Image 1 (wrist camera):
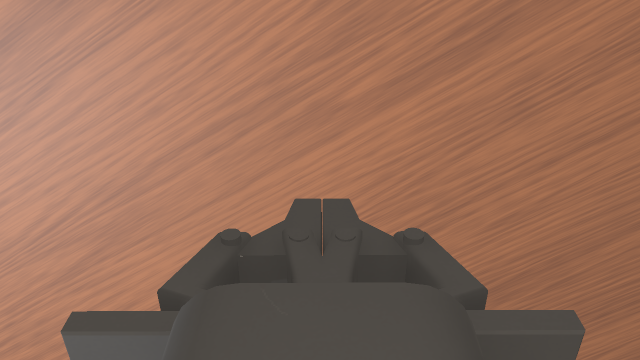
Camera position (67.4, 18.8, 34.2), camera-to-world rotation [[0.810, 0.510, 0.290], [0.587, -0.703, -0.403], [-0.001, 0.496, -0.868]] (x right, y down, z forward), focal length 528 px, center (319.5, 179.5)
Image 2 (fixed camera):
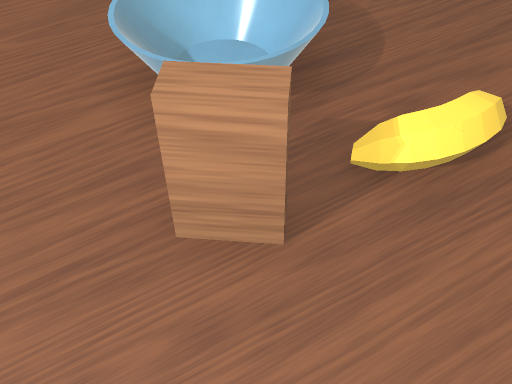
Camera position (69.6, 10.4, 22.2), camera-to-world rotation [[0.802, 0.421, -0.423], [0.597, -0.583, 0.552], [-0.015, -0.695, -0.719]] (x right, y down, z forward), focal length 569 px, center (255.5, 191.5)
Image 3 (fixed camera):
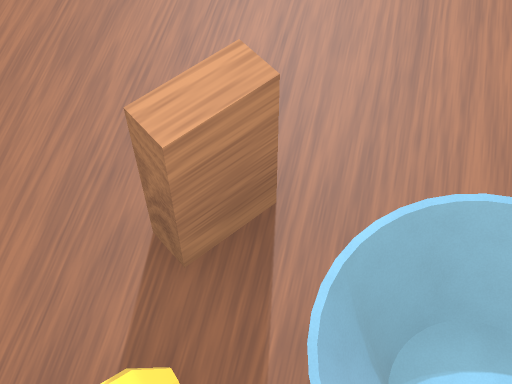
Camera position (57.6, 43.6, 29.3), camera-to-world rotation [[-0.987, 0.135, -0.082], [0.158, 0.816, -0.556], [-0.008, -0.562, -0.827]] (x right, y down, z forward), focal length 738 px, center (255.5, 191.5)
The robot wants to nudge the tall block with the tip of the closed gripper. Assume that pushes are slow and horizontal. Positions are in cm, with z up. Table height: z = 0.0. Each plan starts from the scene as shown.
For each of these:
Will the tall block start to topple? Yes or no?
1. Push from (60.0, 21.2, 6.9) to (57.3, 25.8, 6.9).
Yes
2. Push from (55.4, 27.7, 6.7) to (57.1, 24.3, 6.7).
Yes
